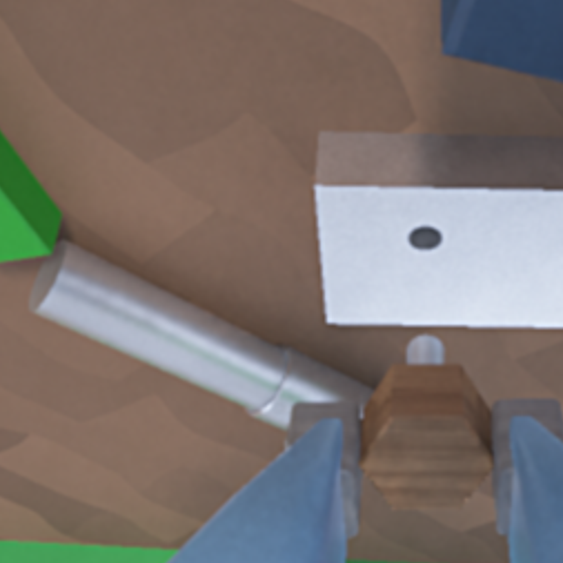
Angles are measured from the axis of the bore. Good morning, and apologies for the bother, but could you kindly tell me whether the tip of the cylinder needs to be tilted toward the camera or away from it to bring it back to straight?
Toward
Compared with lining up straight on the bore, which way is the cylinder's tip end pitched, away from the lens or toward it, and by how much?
Away from the lens, 22°
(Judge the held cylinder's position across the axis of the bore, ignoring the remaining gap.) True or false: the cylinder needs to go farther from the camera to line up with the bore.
False
